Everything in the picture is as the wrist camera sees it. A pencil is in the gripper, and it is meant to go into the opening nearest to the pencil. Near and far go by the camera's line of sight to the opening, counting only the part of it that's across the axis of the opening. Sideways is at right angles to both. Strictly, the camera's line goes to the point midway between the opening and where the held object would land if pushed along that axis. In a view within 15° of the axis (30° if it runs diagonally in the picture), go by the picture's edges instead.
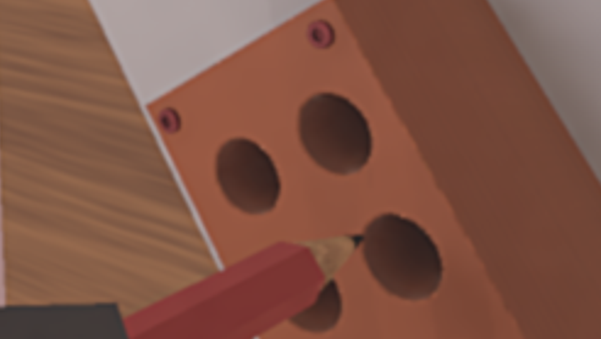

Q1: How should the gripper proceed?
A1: Swing the pencil's rear end 4° away from the camera, pivoting on its leading end. Move the pencil 6.2 mm down in the image. Then guide it straight in.
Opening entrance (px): (400, 257)
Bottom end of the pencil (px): (361, 237)
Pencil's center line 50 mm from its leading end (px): (200, 323)
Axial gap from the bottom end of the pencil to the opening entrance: 5.4 mm
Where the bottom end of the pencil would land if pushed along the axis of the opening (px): (376, 228)
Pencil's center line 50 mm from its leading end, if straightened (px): (186, 337)
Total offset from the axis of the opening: 6.2 mm
